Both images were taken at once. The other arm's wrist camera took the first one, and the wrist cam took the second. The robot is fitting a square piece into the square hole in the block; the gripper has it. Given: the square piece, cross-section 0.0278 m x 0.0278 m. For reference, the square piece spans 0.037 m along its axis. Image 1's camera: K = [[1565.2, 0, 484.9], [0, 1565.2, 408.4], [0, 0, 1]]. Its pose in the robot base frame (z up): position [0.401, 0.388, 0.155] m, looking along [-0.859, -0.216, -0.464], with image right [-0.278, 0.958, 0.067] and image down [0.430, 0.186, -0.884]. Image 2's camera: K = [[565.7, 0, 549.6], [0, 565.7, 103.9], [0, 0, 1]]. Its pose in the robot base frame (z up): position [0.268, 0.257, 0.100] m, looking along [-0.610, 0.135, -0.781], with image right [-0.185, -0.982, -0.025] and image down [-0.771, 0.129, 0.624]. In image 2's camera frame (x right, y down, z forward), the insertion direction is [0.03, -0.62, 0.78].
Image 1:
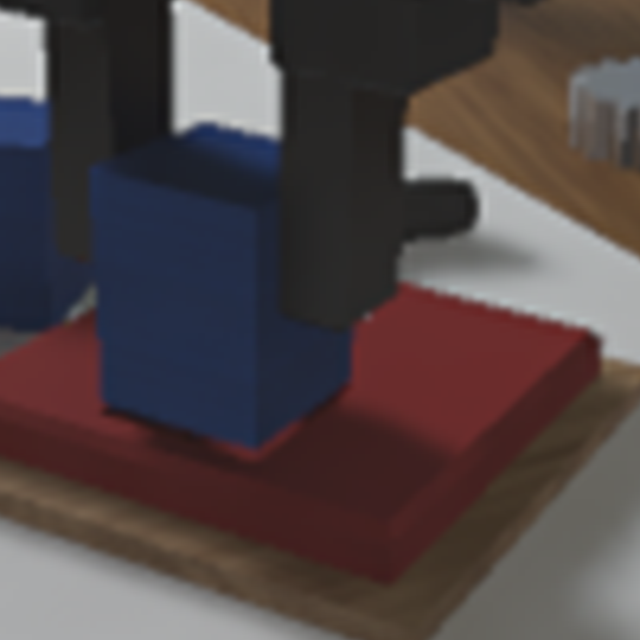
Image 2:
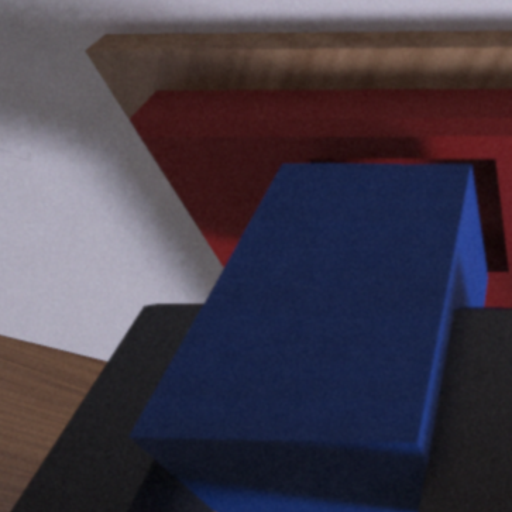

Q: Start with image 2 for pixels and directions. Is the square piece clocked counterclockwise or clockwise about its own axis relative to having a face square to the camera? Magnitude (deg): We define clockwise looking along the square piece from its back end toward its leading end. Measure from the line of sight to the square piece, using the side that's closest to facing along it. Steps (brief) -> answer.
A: Across its leading end, its midline runs from (309, 224) to (480, 226)
Square to the camera, that would run from (306, 203) to (477, 246)
So it's rolled about 21° counterclockwise
Answer: 21 deg counterclockwise

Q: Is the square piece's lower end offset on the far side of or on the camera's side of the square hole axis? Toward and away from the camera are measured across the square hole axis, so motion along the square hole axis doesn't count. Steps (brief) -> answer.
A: Image 2: leading end at (394, 225), square hole at (417, 220)
Image 1: leading end at (229, 389), square hole at (228, 399)
Let g be the gap along the axis, d the offset away from image 2's camera, and s the offset to the right in image 2
s ≈ -3.4 mm
In image 2 it looks 1.6 mm out along the axis: 0.79 g + 0.62 d + 0.01 s = 1.6
In image 1 it looks 0.2 mm across the axis (right is positive): 0.81 d - 0.58 s = 0.2
Solving: g = 3.8 mm, d = -2.2 mm
Answer: Camera's side

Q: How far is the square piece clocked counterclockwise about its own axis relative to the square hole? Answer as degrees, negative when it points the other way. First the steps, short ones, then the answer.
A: Across its leading end, its midline runs from (309, 224) to (480, 226)
Matched to the square hole, that would run from (309, 225) to (480, 225)
So it's rolled about 0°
Answer: 0

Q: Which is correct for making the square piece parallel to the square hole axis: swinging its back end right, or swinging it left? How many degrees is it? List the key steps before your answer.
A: Leading end at (394, 225)
30 mm back along its center line: (333, 423)
If it were straight, that would be at (334, 423)
The difference has a component of 0.3 px left
At about 8.6 px/mm, that's 0.3 / 8.6 = 0.0 mm
Its back end leans asin(0.0 / 30) = 0° that way
Answer: 0 deg

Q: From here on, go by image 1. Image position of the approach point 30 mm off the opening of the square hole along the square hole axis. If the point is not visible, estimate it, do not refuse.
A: (226, 221)

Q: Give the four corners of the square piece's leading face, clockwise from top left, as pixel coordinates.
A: (100, 401), (207, 336), (352, 378), (256, 450)

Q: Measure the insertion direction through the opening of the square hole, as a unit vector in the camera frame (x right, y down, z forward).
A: [-0.07, 0.88, 0.46]

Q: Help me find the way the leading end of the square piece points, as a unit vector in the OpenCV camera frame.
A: [-0.07, 0.88, 0.46]

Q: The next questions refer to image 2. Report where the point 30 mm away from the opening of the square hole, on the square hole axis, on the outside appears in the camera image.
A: (369, 403)

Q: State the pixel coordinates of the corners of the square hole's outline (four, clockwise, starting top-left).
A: (308, 158), (495, 158), (509, 272), (353, 271)

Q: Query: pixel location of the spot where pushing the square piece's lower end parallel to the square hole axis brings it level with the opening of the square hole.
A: (399, 207)

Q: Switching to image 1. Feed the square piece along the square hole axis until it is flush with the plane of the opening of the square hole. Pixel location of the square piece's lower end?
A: (230, 411)
